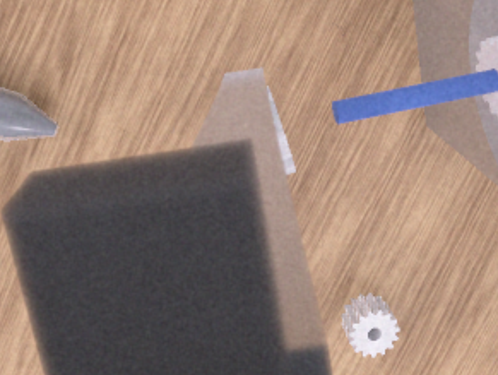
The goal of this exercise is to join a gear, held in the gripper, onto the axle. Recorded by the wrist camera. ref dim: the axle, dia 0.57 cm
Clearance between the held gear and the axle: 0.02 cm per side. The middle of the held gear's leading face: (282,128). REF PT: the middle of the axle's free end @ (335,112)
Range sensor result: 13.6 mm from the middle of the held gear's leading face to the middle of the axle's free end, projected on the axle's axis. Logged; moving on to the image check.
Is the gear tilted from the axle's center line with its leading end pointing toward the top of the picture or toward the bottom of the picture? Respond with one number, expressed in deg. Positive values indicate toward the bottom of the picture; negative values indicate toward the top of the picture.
-6

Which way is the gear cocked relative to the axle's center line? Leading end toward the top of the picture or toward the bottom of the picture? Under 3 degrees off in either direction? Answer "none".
up

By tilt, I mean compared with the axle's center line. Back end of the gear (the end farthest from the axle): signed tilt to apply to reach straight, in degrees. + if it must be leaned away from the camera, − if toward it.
-6°

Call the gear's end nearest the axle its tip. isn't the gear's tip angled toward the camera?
yes
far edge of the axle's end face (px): (333,113)
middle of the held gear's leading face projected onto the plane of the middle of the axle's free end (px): (335,117)
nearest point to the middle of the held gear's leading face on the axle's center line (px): (281,123)
